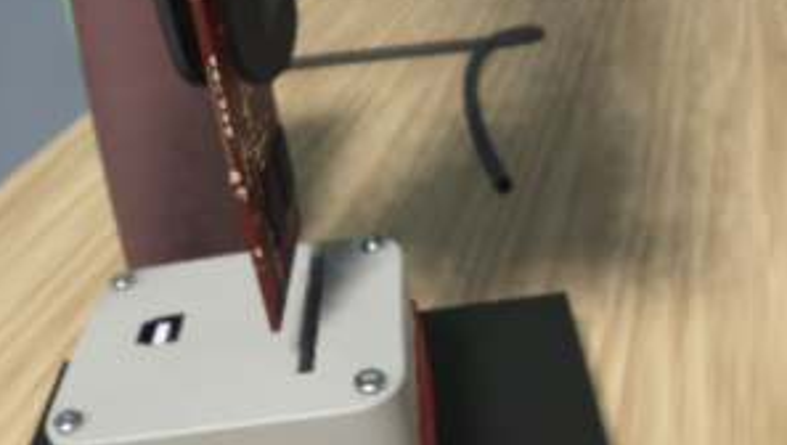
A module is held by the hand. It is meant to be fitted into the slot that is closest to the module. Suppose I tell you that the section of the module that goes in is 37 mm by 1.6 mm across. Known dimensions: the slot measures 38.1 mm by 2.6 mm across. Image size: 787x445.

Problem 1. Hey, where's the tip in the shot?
(288, 273)

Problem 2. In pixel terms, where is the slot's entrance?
(312, 308)

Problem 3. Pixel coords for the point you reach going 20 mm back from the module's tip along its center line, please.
(264, 173)

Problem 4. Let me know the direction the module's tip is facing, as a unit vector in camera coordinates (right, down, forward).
[0.08, 0.80, 0.60]

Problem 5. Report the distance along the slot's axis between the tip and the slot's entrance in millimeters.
7.4 mm

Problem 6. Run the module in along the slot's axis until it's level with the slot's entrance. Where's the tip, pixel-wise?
(296, 308)

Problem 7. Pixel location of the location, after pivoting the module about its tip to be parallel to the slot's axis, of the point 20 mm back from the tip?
(264, 173)

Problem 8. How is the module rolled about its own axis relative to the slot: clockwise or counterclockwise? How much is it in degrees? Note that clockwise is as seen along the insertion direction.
1° clockwise

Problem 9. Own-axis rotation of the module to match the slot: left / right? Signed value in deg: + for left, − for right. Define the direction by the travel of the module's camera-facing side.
-1

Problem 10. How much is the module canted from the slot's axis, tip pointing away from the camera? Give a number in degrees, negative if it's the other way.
0

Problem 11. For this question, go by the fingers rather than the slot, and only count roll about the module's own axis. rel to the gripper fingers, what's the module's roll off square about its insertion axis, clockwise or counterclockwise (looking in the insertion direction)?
counterclockwise

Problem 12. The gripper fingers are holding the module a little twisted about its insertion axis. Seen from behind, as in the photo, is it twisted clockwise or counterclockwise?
Counterclockwise
